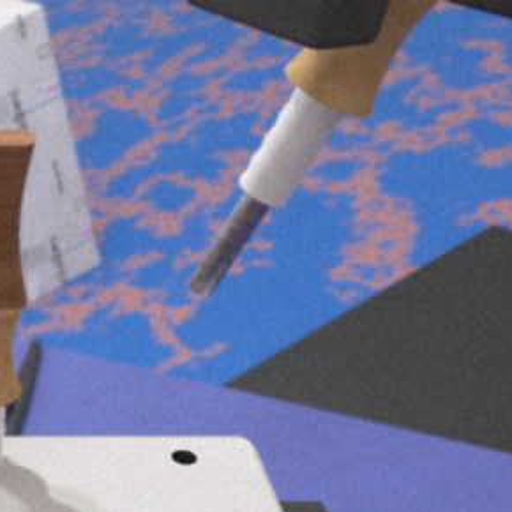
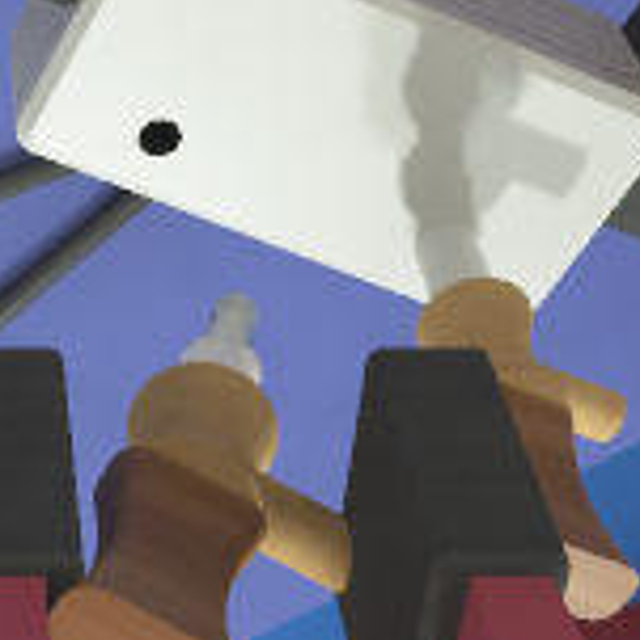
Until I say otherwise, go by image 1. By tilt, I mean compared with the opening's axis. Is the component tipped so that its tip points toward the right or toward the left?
Its tip points toward the left.

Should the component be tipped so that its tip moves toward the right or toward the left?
Its tip should move toward the right.

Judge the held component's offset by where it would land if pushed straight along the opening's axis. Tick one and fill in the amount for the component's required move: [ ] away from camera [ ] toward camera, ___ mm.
Away from camera, 2.5 mm

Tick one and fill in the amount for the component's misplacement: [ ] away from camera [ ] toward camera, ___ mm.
Toward camera, 2.5 mm

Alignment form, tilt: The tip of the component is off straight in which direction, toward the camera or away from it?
The tip is off straight by 4° away from the camera.

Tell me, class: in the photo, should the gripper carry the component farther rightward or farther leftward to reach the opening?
It should carry it farther rightward.
